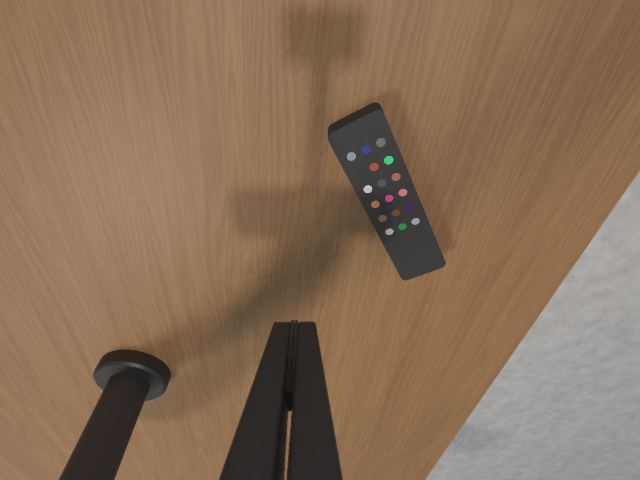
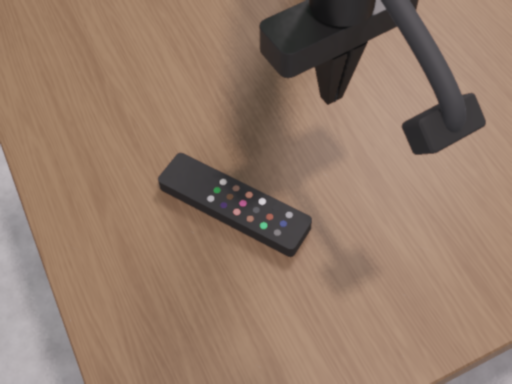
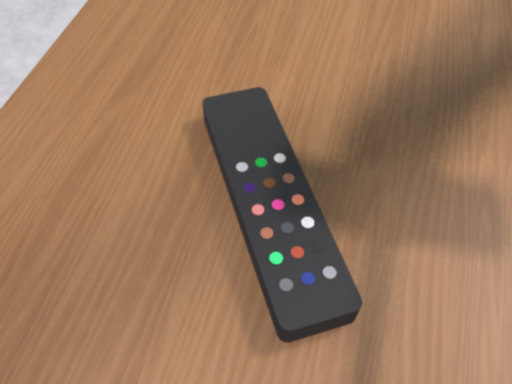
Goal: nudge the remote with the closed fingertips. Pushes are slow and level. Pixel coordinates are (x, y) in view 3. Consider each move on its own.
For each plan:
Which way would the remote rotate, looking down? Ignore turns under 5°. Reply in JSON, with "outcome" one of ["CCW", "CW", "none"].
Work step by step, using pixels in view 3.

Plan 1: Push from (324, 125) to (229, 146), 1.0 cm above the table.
Center of mass: (270, 197)
Looking along the push, its line passes 4.4 cm right of the center of mass.
Pushing on the right turns it counterclockwise.
Answer: {"outcome": "CCW"}

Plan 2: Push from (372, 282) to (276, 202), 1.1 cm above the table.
Center of mass: (270, 197)
Looking along the push, its line passes 0.1 cm left of the center of mass.
The fingertip meets that side 63° from head-on, so it slides along it, and the force ends up left of the center of mass.
That turns it clockwise.
Answer: {"outcome": "CW"}

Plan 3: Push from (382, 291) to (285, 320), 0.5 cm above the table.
Center of mass: (270, 197)
Looking along the push, its line passes 7.4 cm left of the center of mass.
Pushing on the left turns it clockwise.
Answer: {"outcome": "CW"}

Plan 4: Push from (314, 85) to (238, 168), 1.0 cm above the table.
Center of mass: (270, 197)
Looking along the push, its line passes 2.8 cm right of the center of mass.
Pushing on the right turns it counterclockwise.
Answer: {"outcome": "CCW"}

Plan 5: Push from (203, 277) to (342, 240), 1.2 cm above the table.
Center of mass: (270, 197)
Looking along the push, its line passes 4.1 cm right of the center of mass.
Pushing on the right turns it counterclockwise.
Answer: {"outcome": "CCW"}
